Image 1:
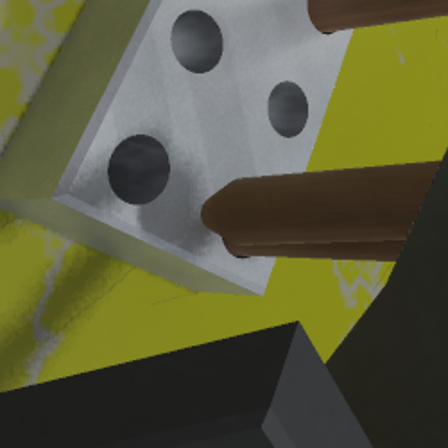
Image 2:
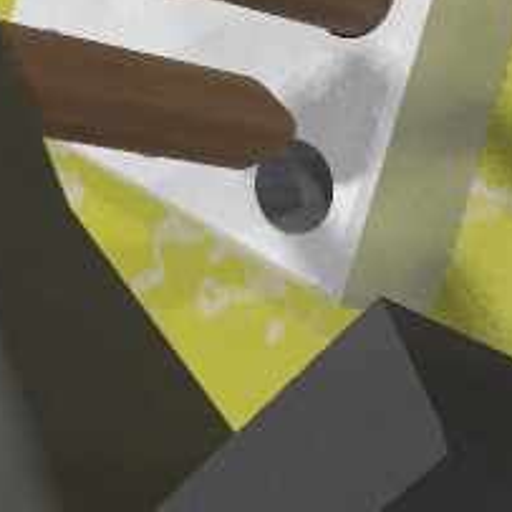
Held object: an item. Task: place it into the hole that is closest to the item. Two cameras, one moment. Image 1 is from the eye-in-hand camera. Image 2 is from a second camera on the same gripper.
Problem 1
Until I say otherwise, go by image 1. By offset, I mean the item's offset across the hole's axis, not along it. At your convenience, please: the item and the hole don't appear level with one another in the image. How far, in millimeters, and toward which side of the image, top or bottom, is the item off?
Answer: Toward the bottom, 10 mm
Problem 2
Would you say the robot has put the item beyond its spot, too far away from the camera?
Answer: Yes
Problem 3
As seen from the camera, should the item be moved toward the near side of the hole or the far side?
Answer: near
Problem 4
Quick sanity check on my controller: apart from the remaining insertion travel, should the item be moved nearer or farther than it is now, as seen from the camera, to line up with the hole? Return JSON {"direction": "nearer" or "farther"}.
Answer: {"direction": "nearer"}
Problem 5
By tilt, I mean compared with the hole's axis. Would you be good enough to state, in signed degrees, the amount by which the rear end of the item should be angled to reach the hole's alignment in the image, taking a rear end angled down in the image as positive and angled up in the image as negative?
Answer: +3°
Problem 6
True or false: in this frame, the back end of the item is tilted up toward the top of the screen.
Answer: True
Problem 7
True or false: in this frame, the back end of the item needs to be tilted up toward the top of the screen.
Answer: False
